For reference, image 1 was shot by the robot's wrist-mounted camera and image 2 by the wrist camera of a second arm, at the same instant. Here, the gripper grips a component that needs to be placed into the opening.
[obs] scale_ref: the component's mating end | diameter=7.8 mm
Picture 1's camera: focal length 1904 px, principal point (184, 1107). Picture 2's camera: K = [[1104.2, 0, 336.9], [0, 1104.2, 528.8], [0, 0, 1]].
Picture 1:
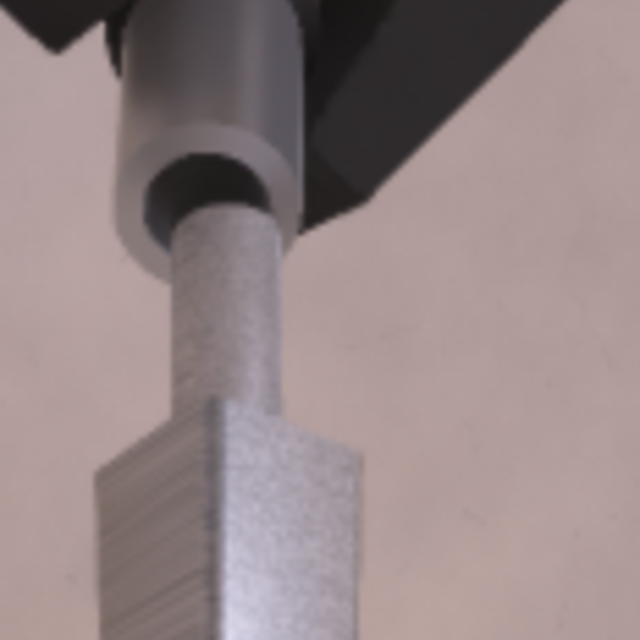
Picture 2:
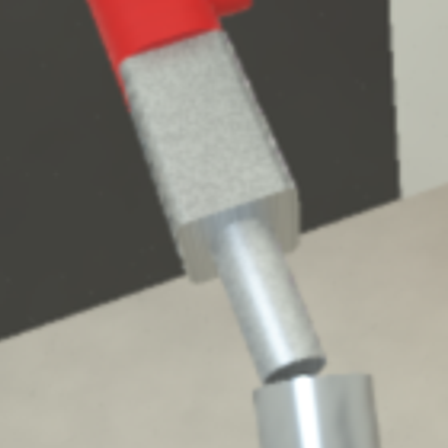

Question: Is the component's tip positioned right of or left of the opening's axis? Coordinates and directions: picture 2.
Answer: left

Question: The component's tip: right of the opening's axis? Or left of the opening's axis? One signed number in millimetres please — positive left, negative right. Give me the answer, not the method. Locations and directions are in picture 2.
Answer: 1.8

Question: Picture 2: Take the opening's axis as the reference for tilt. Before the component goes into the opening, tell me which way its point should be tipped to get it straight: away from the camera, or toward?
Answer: Away

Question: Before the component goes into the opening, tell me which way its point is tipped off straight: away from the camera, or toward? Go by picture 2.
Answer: Toward

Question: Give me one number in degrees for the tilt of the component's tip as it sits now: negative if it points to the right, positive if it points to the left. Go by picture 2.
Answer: -13°

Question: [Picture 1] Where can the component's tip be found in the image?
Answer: (226, 236)

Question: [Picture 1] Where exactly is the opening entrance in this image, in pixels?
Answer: (206, 211)

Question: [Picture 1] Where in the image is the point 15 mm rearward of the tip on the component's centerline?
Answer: (227, 431)

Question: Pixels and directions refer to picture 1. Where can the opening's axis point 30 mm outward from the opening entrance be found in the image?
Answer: (196, 517)

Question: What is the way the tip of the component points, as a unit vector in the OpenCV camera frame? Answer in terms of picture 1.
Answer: [0.00, -0.99, 0.15]

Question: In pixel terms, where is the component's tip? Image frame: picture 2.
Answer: (294, 373)

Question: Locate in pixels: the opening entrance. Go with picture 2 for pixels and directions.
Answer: (312, 384)

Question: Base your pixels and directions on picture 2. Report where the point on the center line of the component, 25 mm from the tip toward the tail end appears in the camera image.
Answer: (220, 185)

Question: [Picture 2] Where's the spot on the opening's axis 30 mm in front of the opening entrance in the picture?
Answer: (277, 116)

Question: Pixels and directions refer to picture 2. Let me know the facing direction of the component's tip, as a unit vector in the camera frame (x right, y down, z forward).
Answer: [0.36, 0.91, -0.22]

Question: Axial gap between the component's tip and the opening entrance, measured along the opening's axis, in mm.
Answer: 1.4 mm

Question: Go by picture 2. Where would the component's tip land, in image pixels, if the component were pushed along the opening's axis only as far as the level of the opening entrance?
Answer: (296, 386)

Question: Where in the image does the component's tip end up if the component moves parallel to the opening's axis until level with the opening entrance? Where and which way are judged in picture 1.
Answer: (227, 223)

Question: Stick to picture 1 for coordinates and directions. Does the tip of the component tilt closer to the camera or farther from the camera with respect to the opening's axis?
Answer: closer

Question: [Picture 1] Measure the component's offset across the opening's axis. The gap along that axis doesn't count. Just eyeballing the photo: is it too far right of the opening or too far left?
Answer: It's too far right.
